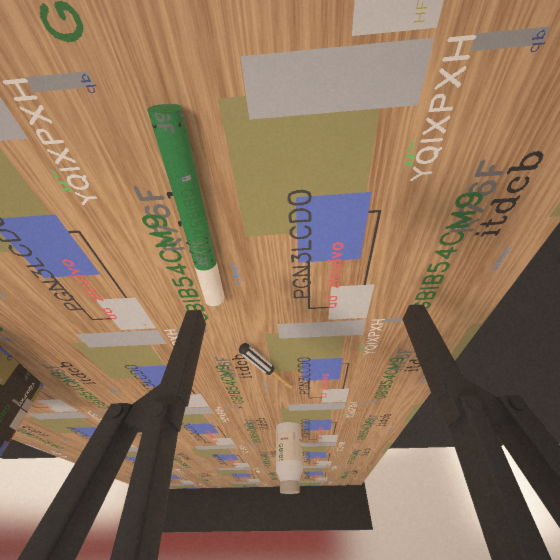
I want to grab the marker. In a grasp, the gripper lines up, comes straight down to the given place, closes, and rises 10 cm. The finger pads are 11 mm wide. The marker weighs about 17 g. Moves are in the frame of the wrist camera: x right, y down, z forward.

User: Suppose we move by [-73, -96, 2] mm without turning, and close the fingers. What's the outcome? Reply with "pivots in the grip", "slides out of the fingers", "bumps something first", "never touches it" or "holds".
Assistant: holds

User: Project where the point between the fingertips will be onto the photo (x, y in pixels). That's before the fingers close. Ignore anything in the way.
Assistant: [157, 122]

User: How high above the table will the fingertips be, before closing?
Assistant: 7 mm
